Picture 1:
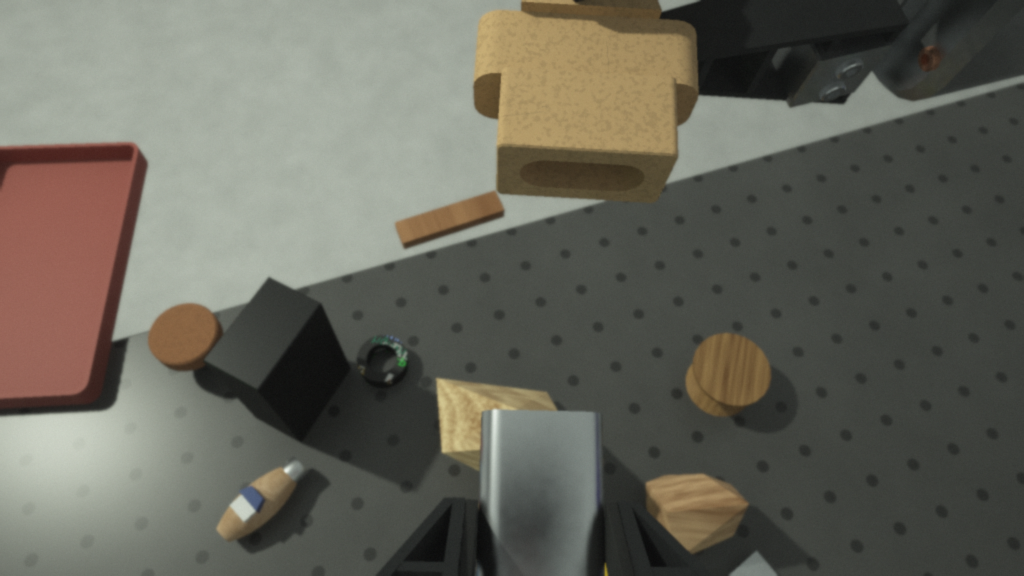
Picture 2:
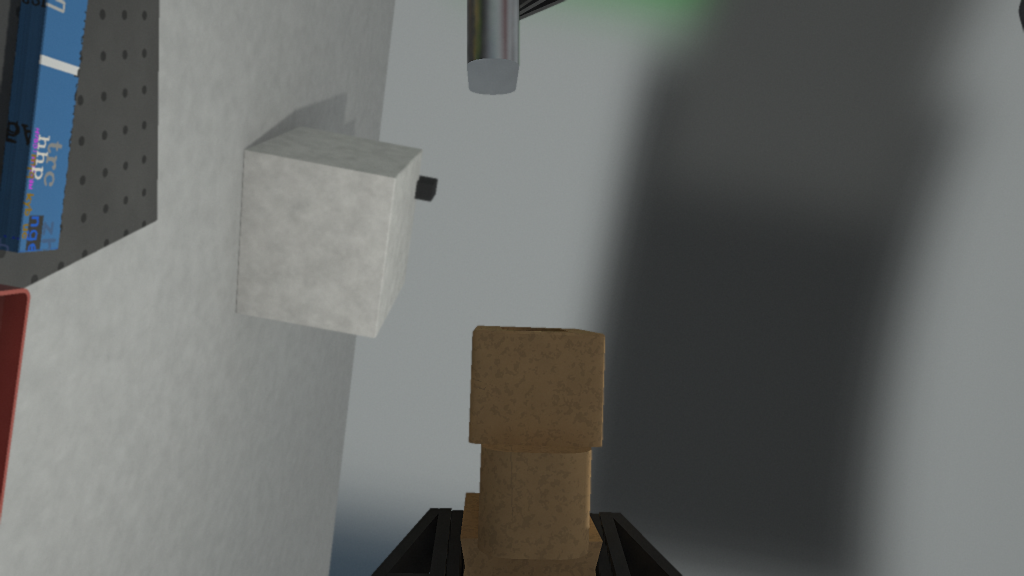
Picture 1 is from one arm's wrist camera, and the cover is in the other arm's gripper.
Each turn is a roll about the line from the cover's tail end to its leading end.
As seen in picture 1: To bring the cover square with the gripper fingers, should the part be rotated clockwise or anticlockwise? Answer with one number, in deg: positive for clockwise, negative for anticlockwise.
0
